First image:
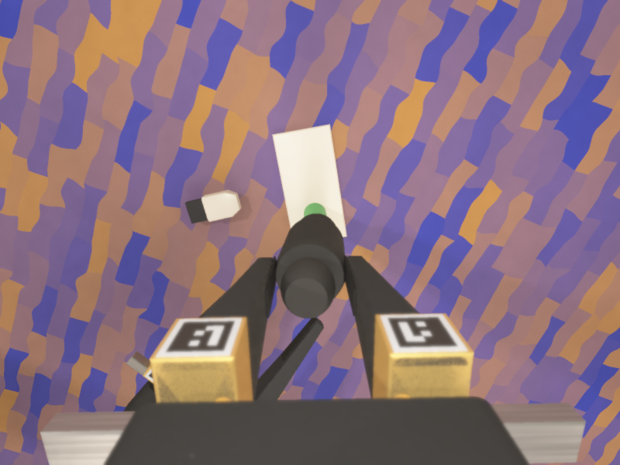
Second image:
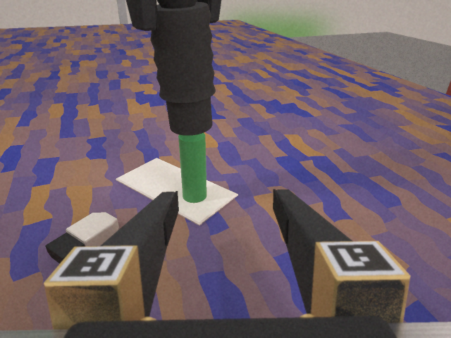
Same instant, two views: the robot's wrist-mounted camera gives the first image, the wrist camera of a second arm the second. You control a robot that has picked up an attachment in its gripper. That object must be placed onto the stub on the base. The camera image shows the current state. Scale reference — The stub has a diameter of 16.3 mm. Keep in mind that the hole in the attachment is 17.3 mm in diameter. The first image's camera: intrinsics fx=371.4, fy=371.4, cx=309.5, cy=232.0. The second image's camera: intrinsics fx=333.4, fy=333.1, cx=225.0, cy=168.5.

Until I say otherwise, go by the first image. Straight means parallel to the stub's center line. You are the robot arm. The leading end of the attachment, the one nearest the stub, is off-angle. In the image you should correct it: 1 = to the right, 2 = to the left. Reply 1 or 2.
2
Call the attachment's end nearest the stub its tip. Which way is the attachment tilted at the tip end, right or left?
Right
